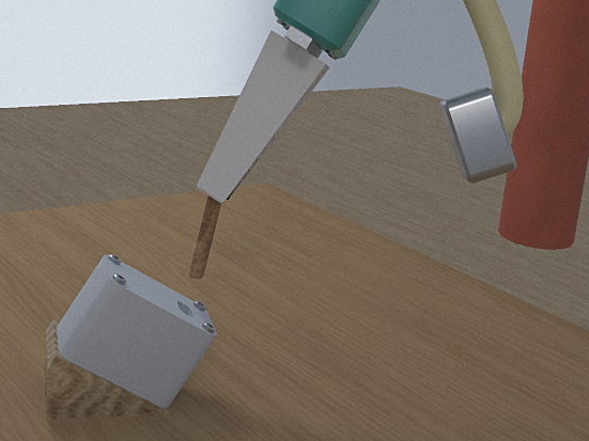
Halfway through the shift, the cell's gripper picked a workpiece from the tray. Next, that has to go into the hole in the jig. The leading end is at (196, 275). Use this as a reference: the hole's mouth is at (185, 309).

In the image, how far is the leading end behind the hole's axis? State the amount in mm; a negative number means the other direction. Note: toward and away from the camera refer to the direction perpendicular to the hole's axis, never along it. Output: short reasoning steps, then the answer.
Leading end at (196, 275), hole at (185, 309)
Gap along the axis ≈ 12.6 mm
Pushed straight in, it lands at (182, 296)
Its miss has a component of 8.7 px away from the viewer
Scale that way ≈ 0.53 px/mm
Offset = 8.7 / 0.53 = 16.4 mm
Final answer: 16.4

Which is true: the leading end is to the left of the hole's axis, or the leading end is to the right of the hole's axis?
Left

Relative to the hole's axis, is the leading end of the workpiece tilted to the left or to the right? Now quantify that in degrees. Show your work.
Leading end at (196, 275)
30 mm back along its center line: (210, 218)
If it were straight, that would be at (229, 226)
The difference has a component of 20.3 px to the left
At about 2.04 px/mm, that's 20.3 / 2.04 = 10.0 mm
Its tail end leans asin(10.0 / 30) = 19° that way, so its leading end points to the right
Final answer: Right, 19°

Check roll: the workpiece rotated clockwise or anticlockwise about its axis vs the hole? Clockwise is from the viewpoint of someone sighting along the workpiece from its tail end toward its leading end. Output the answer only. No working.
Clockwise

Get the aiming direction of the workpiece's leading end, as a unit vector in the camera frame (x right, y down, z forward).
[-0.24, 0.96, 0.17]

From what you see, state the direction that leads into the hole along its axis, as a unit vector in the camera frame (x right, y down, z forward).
[-0.55, 0.83, 0.11]

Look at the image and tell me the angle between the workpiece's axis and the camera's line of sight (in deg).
74°

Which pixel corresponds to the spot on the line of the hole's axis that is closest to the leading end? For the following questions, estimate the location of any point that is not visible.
(199, 287)
